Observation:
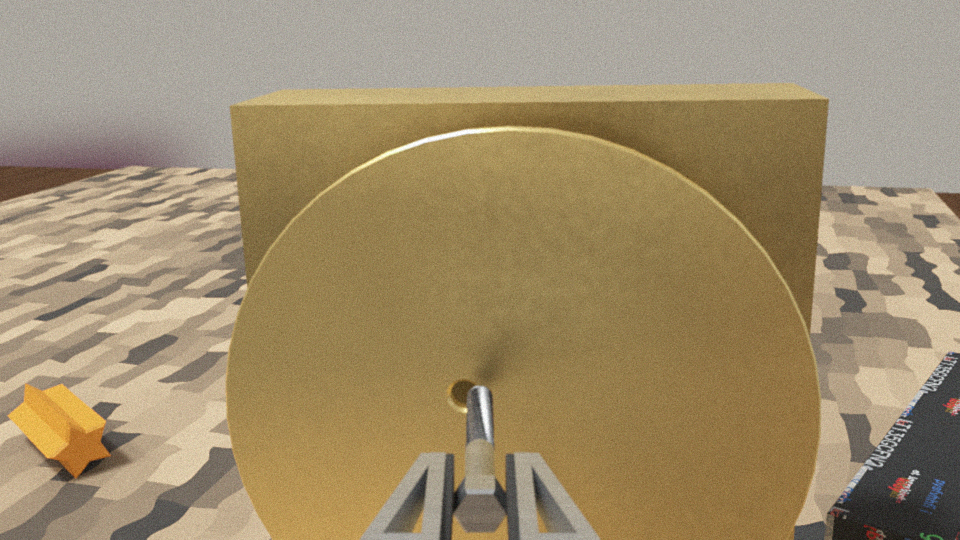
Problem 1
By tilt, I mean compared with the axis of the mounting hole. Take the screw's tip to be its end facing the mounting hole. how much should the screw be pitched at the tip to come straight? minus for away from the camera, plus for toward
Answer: -2°

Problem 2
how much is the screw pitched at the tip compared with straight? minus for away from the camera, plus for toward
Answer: +2°

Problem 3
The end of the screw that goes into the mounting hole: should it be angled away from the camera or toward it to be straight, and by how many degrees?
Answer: Away from the camera, 2°

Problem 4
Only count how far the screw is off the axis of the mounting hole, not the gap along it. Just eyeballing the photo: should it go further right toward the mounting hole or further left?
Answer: It should go further left.

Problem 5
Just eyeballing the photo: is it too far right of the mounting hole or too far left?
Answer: It's too far right.

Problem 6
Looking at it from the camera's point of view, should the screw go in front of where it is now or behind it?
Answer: behind

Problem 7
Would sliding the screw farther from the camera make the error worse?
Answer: No

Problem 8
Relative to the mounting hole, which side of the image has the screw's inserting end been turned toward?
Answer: Left

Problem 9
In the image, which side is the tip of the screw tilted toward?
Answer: Left

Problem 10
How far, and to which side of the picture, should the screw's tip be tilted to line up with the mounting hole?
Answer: 8° to the right
